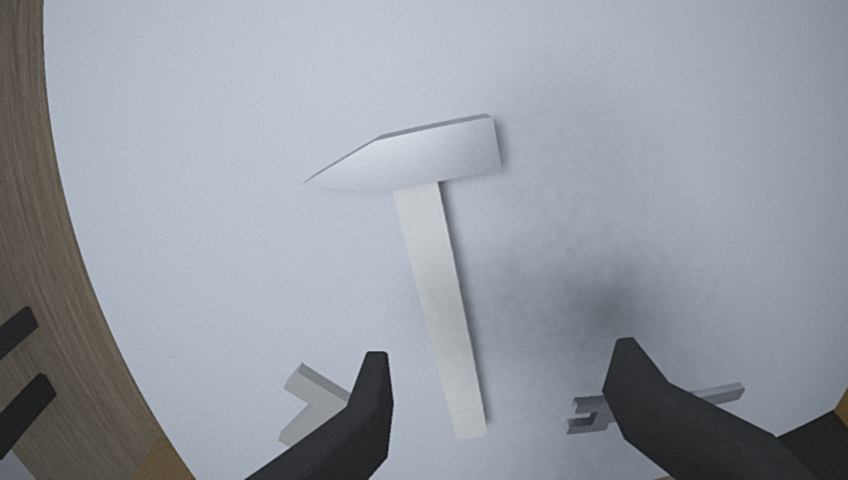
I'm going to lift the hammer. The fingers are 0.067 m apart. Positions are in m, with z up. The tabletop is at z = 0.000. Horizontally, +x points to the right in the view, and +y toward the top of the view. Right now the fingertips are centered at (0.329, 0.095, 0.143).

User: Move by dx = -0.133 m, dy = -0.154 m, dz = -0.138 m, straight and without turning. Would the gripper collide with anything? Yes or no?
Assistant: Yes
